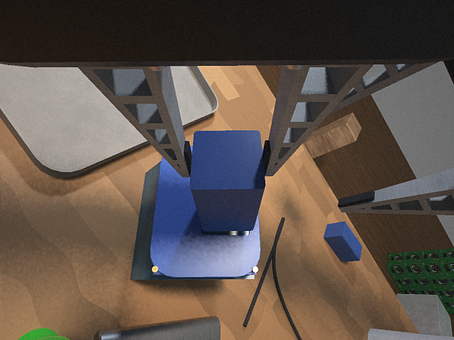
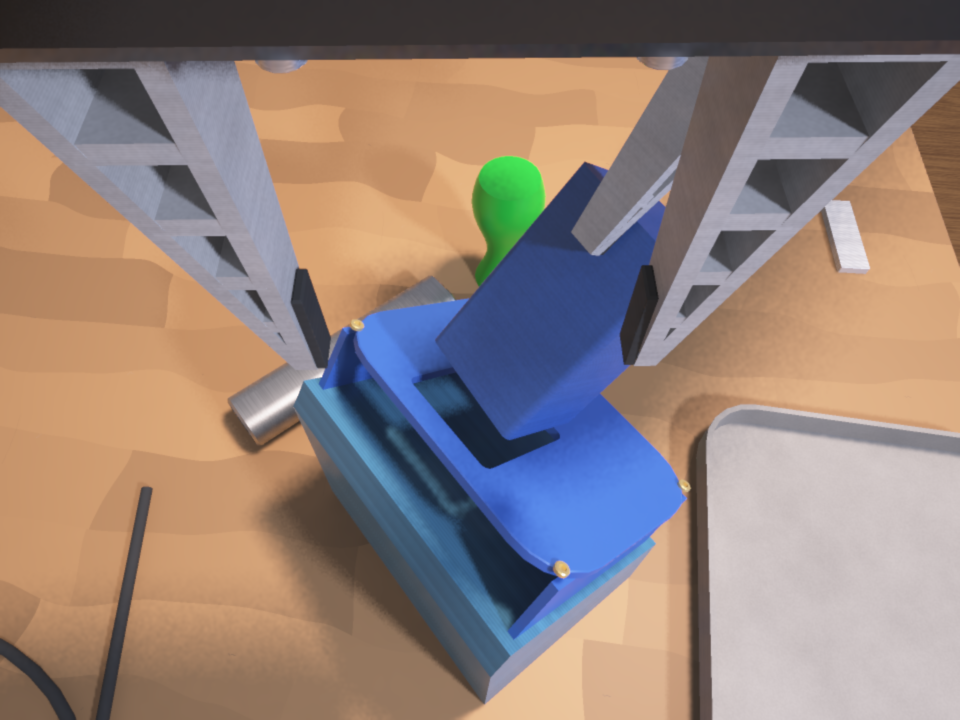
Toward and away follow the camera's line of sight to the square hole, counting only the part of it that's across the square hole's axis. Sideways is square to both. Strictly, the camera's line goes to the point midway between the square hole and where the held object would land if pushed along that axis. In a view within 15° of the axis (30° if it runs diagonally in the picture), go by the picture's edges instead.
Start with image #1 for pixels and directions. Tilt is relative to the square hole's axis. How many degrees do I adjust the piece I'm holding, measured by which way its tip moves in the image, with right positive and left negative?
-10°
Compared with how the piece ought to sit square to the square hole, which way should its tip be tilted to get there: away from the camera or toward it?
Away from the camera
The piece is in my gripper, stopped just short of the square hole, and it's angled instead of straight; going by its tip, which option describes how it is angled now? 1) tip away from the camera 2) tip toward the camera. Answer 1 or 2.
2
